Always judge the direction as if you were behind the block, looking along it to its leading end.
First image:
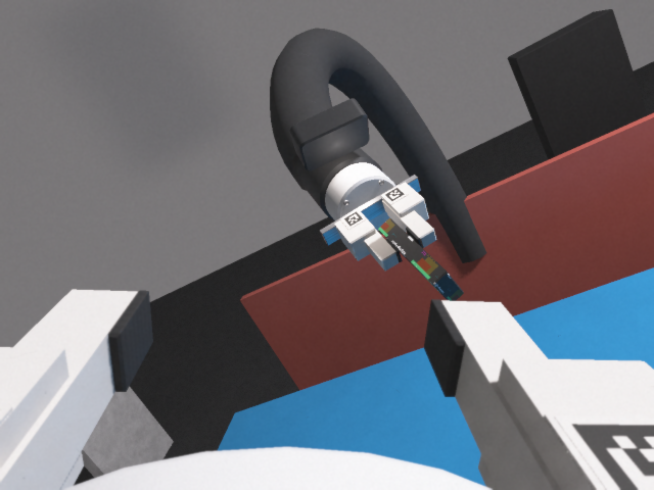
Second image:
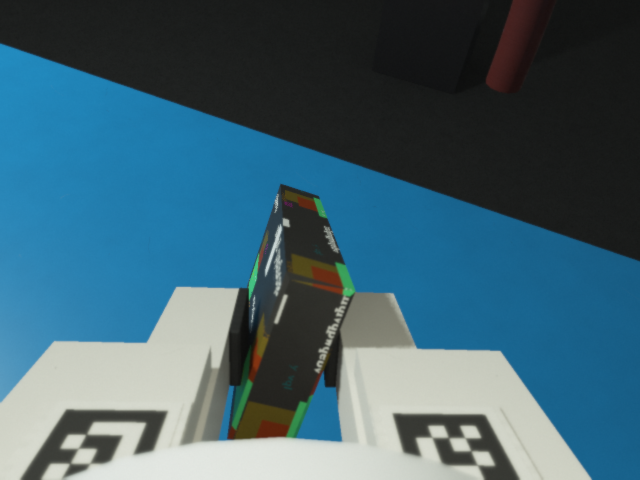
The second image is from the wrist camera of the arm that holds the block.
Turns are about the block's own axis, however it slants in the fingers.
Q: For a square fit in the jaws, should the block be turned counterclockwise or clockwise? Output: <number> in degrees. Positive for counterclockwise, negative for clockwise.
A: +16.1
